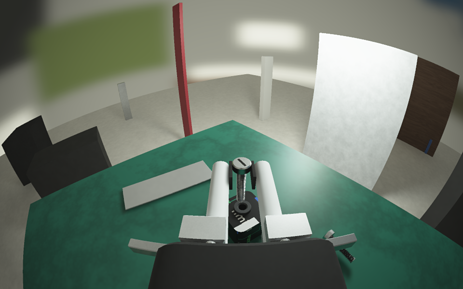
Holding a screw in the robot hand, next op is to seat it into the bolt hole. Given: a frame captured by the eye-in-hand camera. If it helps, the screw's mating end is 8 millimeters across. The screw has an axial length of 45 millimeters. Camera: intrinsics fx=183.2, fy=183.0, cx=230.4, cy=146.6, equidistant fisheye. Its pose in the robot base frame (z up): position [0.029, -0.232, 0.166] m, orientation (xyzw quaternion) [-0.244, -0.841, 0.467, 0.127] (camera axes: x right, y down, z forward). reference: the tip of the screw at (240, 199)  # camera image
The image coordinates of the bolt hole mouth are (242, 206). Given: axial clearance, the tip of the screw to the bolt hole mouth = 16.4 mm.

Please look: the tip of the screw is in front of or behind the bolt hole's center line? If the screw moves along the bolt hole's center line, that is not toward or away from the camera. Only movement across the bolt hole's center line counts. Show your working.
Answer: Tip at (240, 199), bolt hole at (242, 206)
Gap along the axis ≈ 16.4 mm
Pushed straight in, it lands at (240, 209)
Its miss has a component of 3.6 px toward the viewer
Scale that way ≈ 0.75 px/mm
Offset = 3.6 / 0.75 = 4.8 mm
Answer: in front
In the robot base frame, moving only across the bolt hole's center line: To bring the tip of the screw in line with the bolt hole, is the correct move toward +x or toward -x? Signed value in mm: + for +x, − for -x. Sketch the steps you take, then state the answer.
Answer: Move to the right ≈ 2.2 mm, along [-0.81, 0.59, 0.00]
Move away from the viewer ≈ 4.8 mm, along [-0.59, -0.81, 0.00]
x: 2.2 × -0.81 + 4.8 × -0.59 = -4.6 mm
Answer: -4.6
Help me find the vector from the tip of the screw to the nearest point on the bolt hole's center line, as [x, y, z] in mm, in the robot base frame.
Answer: [-4.6, -2.6, 0.0]
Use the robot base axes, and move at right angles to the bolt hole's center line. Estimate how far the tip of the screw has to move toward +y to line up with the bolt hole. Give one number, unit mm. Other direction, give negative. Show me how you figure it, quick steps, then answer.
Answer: Move to the right ≈ 2.2 mm, along [-0.81, 0.59, 0.00]
Move away from the viewer ≈ 4.8 mm, along [-0.59, -0.81, 0.00]
y: 2.2 × 0.59 + 4.8 × -0.81 = -2.6 mm
Answer: -2.6
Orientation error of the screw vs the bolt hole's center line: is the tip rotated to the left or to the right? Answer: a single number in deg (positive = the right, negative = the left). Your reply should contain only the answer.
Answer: 0
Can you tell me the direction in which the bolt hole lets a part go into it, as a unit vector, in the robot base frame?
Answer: [0.00, 0.00, -1.00]
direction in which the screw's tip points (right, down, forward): [0.01, 0.83, 0.56]
